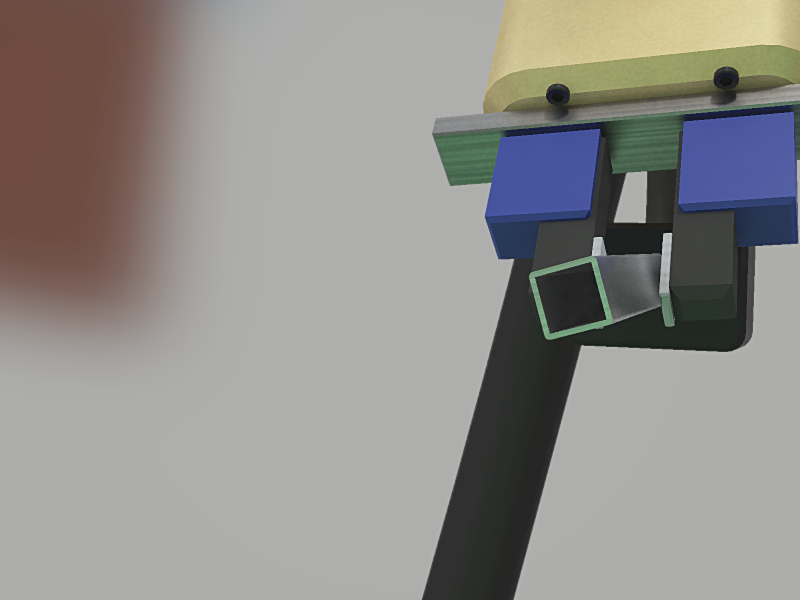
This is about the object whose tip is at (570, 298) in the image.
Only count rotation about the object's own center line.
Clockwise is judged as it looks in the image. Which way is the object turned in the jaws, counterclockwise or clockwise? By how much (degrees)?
counterclockwise, 12°
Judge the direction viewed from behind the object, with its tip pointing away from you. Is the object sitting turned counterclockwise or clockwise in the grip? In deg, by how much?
clockwise, 12°
